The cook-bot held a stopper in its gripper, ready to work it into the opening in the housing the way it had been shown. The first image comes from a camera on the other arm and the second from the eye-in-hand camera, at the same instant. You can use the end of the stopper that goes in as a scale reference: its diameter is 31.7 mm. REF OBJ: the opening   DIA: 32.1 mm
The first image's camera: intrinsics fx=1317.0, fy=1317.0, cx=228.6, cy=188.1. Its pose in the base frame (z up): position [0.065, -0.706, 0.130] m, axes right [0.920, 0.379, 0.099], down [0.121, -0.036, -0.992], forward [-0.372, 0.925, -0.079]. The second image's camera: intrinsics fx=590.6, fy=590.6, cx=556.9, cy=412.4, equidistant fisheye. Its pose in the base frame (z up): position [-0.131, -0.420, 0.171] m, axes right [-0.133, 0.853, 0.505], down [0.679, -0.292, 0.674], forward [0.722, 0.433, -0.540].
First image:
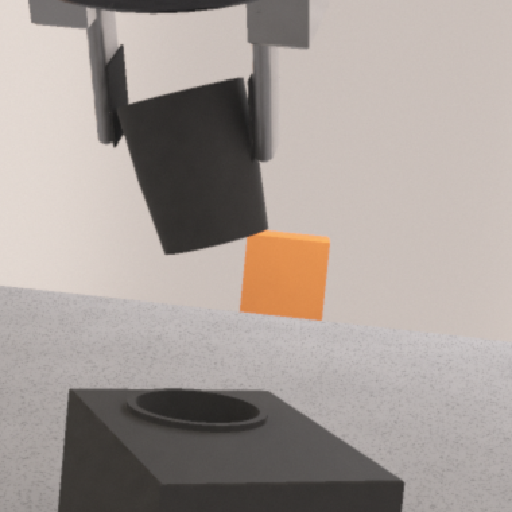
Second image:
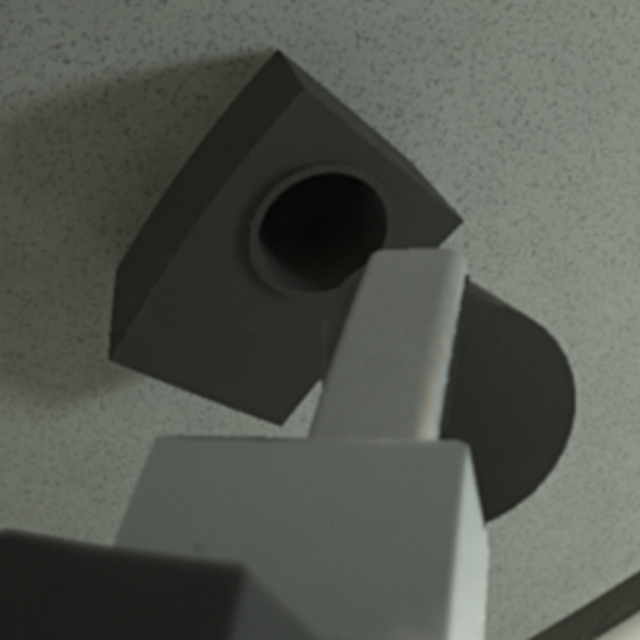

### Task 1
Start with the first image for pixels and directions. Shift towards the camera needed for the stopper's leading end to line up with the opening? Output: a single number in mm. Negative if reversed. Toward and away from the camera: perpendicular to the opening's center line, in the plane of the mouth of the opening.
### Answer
4.5

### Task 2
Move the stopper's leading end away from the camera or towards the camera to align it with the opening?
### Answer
towards

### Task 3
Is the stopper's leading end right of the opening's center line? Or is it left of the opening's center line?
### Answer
right

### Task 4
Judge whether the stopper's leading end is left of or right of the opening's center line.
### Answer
right

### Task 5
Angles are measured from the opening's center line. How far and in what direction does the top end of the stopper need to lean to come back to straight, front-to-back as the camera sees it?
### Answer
2° toward the camera

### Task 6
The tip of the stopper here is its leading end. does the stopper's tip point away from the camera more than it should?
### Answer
no

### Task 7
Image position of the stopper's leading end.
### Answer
(216, 241)

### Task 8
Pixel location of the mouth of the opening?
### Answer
(197, 405)

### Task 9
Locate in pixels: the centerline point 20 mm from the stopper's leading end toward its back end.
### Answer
(197, 165)

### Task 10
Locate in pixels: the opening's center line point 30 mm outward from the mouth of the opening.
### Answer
(209, 290)

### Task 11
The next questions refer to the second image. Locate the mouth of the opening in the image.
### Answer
(323, 235)

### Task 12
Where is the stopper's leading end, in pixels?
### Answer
(396, 329)

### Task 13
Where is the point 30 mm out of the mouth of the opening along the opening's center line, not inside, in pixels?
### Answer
(356, 304)

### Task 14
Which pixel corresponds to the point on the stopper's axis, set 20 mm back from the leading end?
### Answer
(422, 371)

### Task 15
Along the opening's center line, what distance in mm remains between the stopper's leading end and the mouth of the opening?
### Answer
42.2 mm

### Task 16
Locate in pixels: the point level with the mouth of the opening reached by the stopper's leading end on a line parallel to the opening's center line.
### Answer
(341, 227)

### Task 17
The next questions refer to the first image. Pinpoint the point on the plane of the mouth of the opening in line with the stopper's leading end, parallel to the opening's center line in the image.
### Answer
(200, 401)
